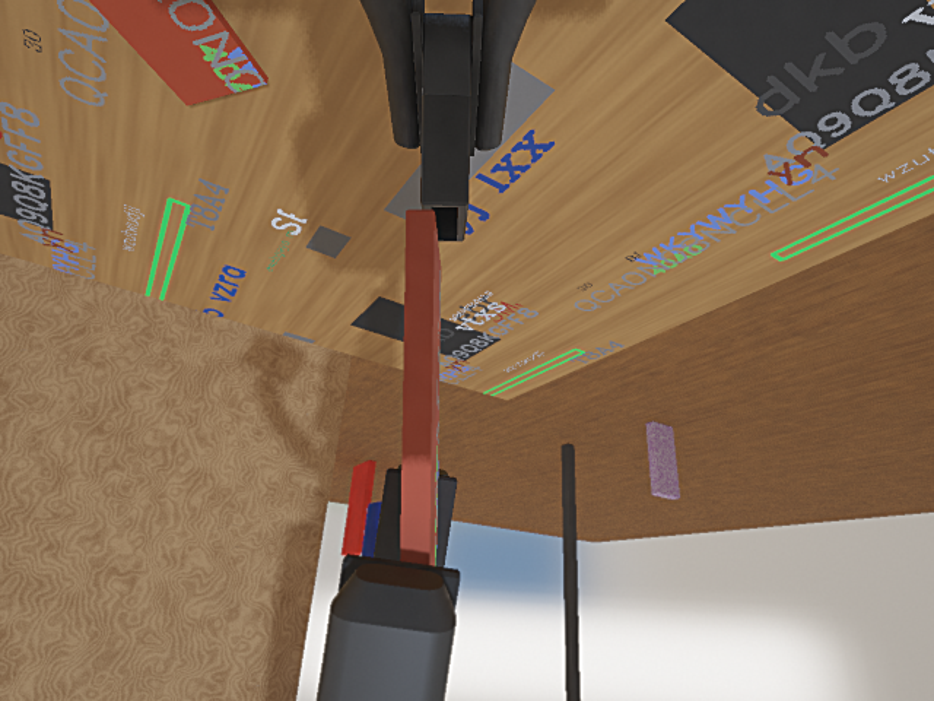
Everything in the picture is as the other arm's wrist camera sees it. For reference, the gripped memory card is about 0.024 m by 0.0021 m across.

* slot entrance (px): (445, 226)
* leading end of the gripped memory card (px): (427, 243)
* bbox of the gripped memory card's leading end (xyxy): [405, 208, 441, 266]
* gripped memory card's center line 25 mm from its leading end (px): (423, 510)
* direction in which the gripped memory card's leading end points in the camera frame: [0.01, -1.00, 0.02]
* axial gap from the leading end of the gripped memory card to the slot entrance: 8 mm
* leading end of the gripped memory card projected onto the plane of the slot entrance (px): (429, 158)

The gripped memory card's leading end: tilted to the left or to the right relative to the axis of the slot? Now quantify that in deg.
0°

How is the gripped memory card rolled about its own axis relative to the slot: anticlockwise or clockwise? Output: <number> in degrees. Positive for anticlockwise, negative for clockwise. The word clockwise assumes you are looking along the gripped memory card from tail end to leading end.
0

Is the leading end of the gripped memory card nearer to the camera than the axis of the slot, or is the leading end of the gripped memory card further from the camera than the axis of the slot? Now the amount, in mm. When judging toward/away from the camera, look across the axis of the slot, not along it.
nearer, 32 mm

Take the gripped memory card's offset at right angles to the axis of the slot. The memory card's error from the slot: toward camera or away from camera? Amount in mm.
Toward camera, 32 mm.

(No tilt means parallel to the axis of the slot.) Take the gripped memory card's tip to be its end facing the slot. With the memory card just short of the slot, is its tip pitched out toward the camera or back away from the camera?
Back away from the camera
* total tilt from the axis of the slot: 3°
